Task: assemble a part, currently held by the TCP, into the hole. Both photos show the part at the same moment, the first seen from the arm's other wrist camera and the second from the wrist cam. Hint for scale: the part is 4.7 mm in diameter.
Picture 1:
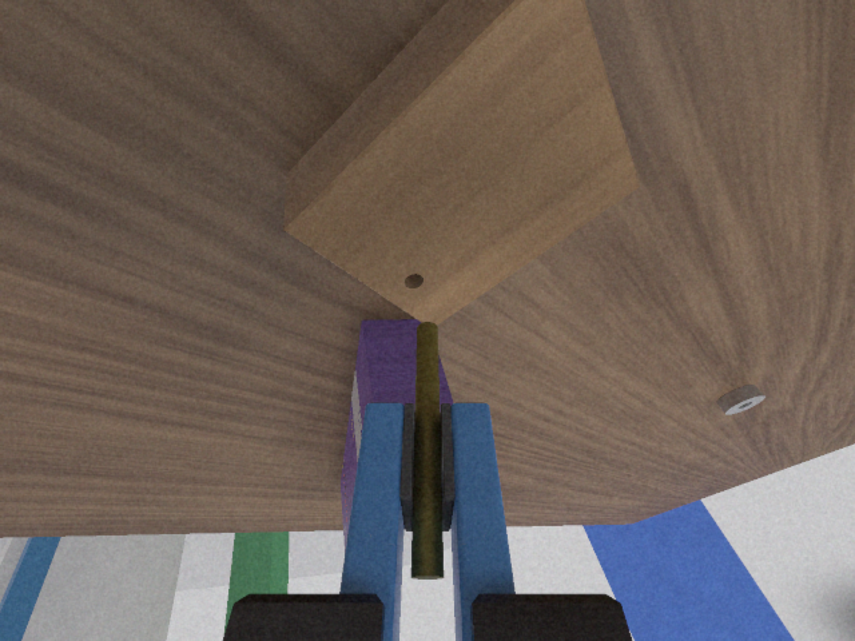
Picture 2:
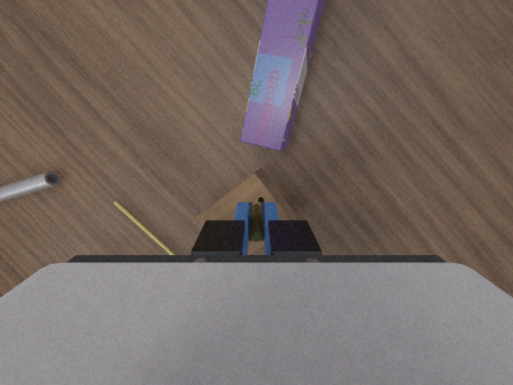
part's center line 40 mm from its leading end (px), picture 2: [256, 232]
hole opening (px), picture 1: [414, 281]
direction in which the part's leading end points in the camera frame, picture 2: [0.00, -0.25, 0.97]
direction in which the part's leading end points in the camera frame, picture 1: [0.00, -0.76, 0.65]
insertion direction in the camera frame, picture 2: [0.22, -0.25, 0.94]
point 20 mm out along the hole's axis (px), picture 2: [254, 209]
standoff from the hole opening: 15.6 mm
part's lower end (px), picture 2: [256, 206]
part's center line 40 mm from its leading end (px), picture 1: [427, 535]
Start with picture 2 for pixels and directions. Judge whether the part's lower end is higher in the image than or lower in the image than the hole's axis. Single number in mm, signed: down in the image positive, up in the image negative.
0.0
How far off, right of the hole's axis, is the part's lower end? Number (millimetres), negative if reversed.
+0.1
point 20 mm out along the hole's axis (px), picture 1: [432, 344]
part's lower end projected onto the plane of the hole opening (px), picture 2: [261, 200]
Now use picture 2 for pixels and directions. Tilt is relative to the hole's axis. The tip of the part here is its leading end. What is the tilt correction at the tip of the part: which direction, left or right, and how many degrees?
Right, 13°
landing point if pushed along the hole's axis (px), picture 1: [413, 281]
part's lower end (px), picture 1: [427, 328]
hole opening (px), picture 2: [261, 200]
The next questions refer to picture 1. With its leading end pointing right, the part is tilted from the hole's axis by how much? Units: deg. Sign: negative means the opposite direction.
+13
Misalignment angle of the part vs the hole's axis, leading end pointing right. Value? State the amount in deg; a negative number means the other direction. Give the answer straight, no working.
+13
